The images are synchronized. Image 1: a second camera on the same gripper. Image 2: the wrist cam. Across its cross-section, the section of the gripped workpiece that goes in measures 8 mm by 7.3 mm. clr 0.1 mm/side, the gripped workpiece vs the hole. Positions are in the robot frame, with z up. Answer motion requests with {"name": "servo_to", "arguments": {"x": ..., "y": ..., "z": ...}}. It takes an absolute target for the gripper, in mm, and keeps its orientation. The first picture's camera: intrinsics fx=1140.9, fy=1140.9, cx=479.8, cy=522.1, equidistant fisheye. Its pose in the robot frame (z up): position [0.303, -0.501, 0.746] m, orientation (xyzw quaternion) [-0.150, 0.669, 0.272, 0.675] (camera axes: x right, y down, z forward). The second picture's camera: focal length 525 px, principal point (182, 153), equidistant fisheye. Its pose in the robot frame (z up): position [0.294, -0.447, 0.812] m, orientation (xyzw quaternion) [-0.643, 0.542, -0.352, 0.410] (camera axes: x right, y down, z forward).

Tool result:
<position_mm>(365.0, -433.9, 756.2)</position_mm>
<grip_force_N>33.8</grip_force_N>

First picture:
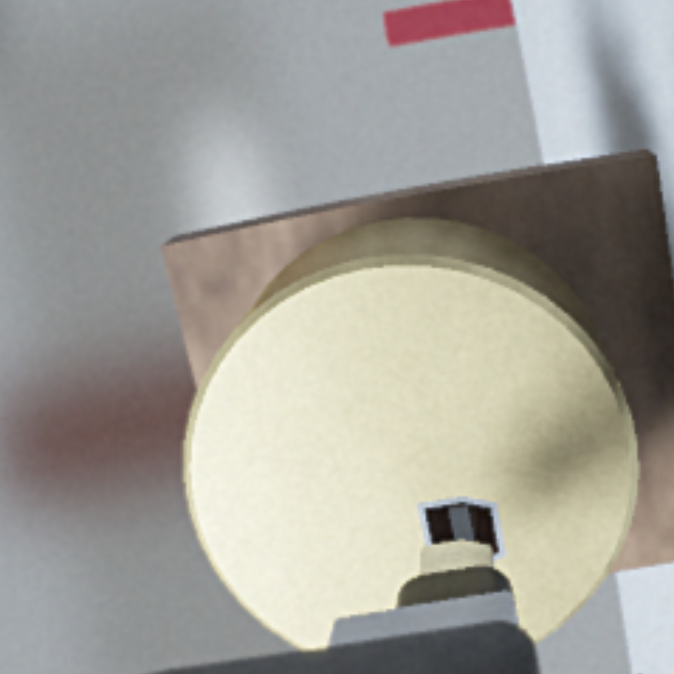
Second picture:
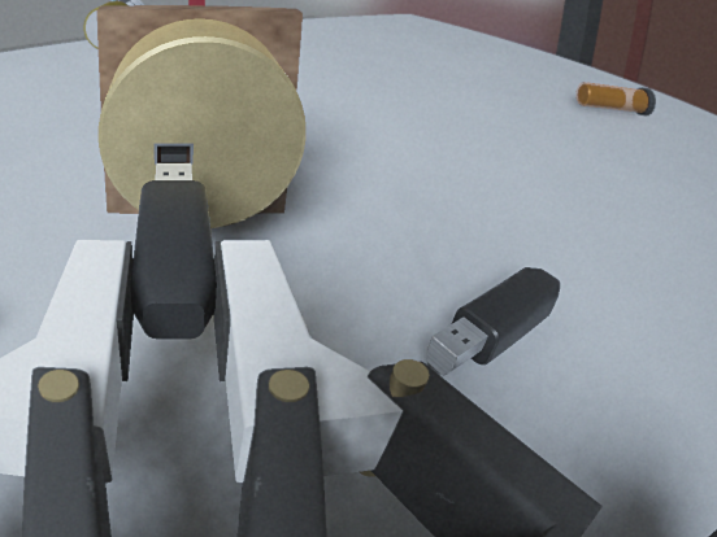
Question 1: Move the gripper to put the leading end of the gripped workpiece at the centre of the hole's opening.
{"name": "servo_to", "arguments": {"x": 374.5, "y": -432.2, "z": 756.1}}
